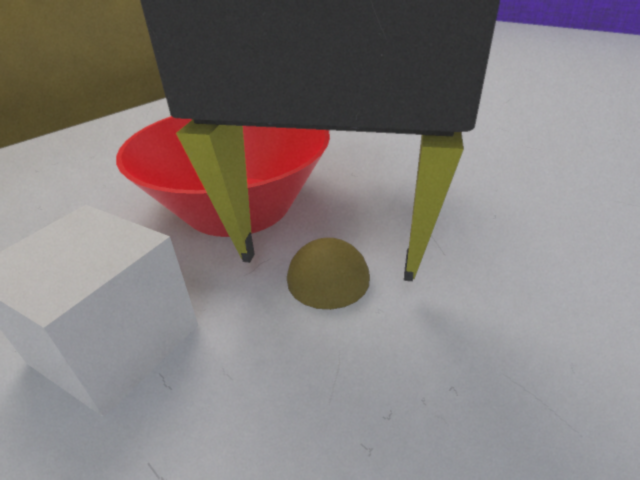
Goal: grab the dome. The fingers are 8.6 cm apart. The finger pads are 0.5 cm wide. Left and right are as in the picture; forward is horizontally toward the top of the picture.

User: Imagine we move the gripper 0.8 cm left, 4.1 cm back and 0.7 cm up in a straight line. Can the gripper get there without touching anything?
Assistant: Yes.
